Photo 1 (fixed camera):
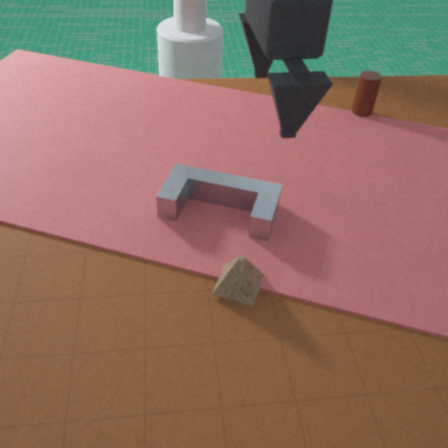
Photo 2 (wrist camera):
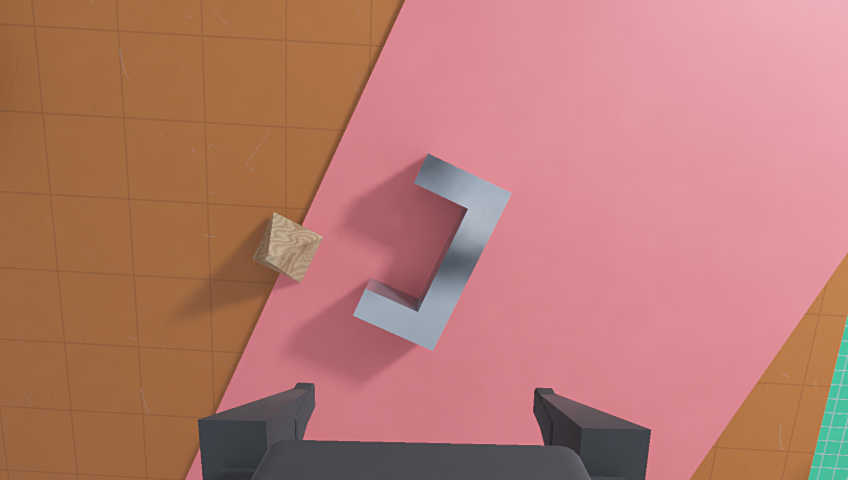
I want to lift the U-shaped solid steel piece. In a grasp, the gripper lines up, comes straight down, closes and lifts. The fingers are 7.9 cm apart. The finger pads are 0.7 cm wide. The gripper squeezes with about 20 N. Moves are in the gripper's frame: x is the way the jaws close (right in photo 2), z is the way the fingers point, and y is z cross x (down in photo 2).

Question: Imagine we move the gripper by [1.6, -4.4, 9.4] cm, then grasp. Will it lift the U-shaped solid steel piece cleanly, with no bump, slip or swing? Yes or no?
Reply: Yes

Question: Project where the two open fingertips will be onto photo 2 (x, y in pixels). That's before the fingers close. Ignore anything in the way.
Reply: [385, 233] and [526, 236]
